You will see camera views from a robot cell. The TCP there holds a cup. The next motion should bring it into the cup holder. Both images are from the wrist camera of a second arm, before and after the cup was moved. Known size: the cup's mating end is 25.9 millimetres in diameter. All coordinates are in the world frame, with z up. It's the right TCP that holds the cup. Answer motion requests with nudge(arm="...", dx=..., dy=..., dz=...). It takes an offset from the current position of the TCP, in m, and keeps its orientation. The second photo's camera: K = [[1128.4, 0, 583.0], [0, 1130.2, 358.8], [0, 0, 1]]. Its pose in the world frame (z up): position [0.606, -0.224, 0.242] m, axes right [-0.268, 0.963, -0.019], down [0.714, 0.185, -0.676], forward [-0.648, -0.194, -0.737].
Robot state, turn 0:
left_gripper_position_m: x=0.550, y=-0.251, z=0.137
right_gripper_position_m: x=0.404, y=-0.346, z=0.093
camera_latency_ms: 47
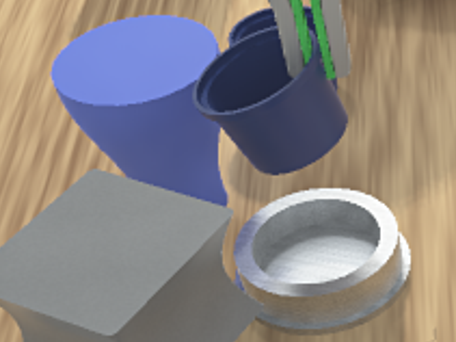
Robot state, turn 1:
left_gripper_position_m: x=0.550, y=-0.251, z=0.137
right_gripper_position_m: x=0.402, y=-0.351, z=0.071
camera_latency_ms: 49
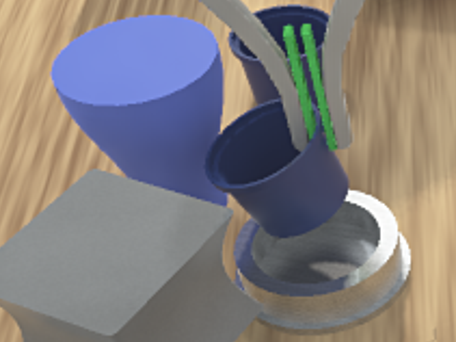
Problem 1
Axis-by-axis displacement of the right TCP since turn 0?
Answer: x=-0.002, y=-0.005, z=-0.022
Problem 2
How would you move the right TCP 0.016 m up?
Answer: nudge(arm="right", dx=0.000, dy=0.000, dz=0.016)
